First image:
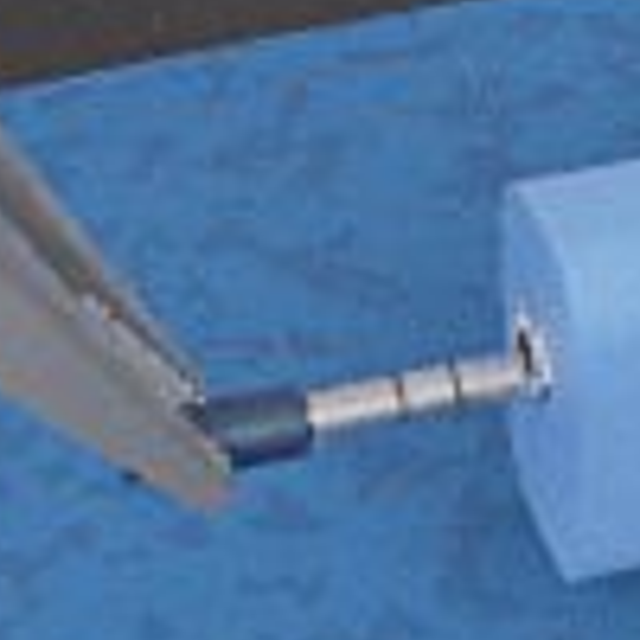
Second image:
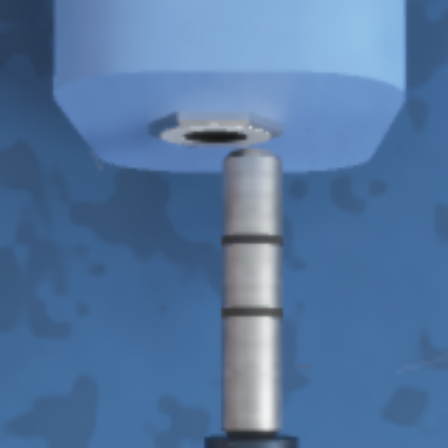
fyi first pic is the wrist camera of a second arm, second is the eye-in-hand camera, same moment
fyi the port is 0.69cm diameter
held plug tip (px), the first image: (522, 373)
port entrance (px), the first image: (526, 354)
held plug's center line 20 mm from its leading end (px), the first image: (375, 404)
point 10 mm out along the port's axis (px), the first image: (454, 369)
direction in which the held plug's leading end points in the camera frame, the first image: [0.96, -0.21, 0.20]
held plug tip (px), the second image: (252, 152)
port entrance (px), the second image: (215, 136)
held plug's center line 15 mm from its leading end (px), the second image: (251, 294)
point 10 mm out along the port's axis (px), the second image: (215, 230)
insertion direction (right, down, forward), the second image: [0.00, -1.00, 0.04]
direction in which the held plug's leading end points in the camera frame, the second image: [0.00, -1.00, 0.04]
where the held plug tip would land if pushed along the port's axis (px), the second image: (252, 136)
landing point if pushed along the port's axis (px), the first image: (534, 371)
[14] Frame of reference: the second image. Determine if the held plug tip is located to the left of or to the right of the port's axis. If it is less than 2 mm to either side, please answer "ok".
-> right
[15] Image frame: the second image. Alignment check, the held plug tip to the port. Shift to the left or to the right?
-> left
